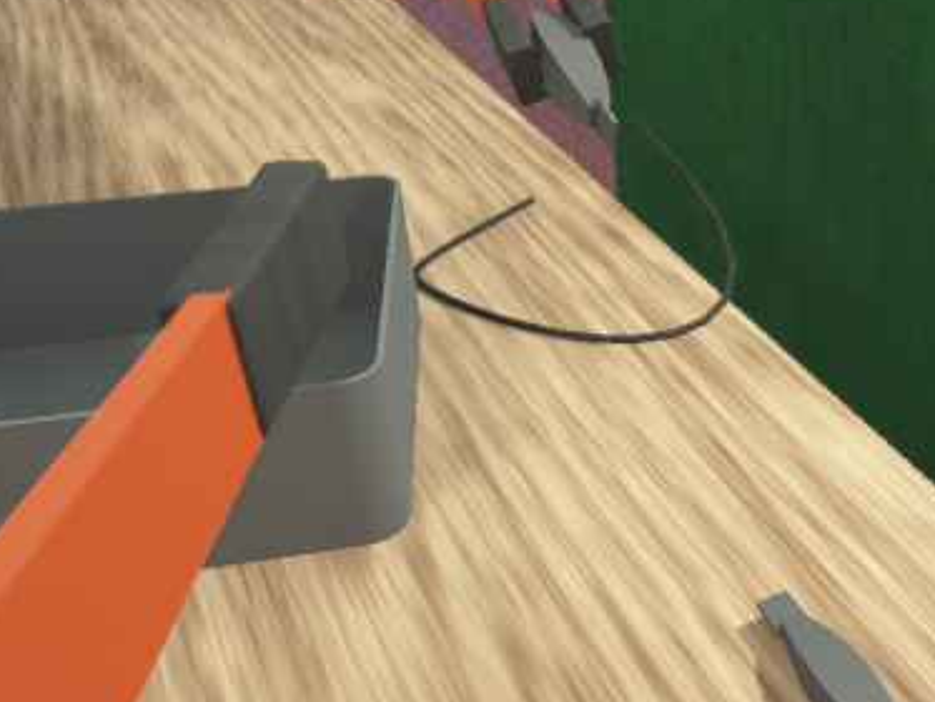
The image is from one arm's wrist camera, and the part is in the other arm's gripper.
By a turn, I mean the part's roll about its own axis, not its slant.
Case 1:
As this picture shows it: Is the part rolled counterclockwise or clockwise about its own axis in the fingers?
Clockwise
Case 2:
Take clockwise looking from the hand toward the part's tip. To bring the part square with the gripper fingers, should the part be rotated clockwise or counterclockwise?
Clockwise
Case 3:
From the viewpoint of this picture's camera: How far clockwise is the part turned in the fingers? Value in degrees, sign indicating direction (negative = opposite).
15.2
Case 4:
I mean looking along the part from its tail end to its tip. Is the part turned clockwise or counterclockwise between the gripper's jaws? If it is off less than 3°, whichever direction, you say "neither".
Counterclockwise
